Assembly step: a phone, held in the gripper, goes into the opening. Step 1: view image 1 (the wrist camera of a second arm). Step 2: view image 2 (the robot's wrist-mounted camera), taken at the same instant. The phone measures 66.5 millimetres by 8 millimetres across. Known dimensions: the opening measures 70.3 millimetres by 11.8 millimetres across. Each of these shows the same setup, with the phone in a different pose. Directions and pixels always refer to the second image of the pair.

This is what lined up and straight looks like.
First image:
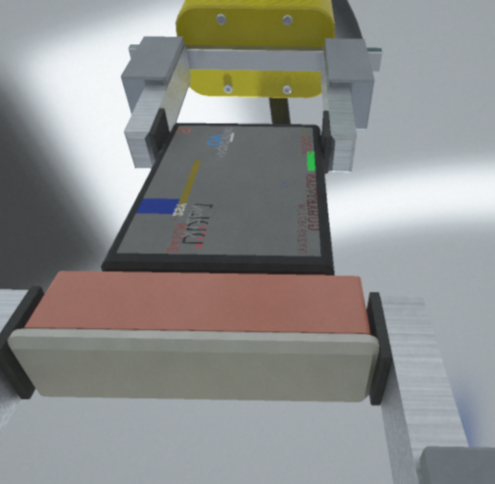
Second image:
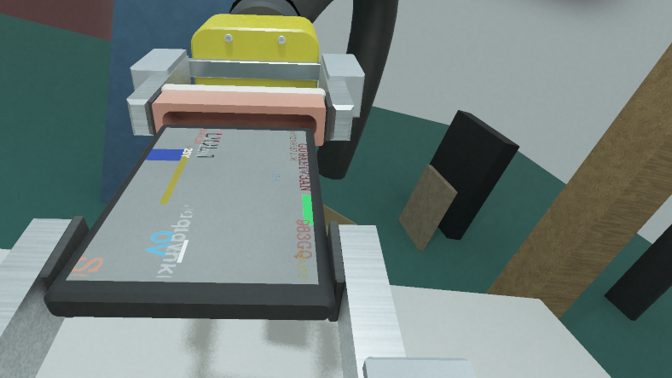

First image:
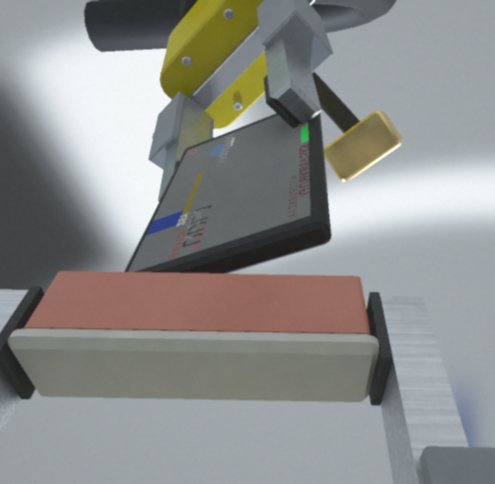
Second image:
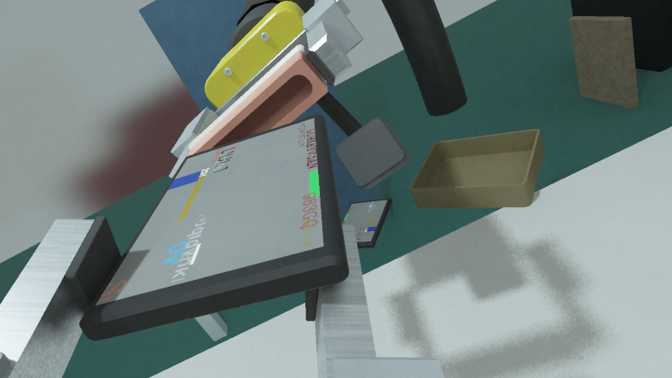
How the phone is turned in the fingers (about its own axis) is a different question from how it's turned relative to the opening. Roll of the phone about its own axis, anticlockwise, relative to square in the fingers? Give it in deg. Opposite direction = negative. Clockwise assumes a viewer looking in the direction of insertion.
20.8
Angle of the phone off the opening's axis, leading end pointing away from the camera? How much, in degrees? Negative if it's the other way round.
1.7
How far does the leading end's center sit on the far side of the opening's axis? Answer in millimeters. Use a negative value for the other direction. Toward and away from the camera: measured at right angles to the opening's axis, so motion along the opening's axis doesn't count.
1.4
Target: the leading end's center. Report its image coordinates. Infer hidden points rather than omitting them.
(253, 142)
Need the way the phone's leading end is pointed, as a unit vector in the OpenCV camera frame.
[0.02, -0.48, 0.88]

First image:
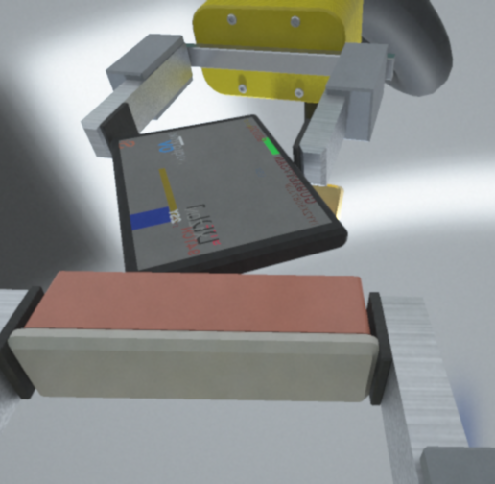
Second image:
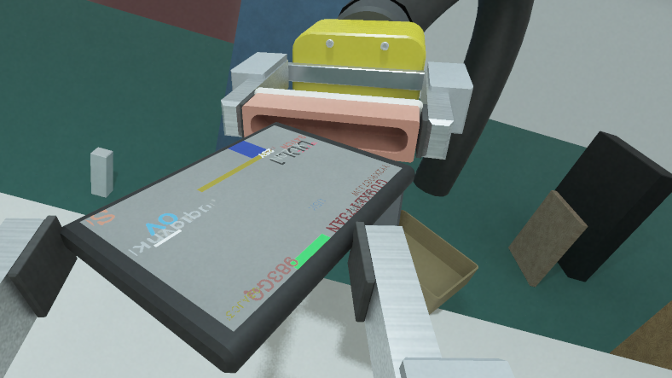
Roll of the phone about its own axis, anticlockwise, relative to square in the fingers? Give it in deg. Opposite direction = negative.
0.1
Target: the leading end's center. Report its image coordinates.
(338, 149)
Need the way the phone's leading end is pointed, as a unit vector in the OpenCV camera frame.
[0.59, -0.42, 0.69]
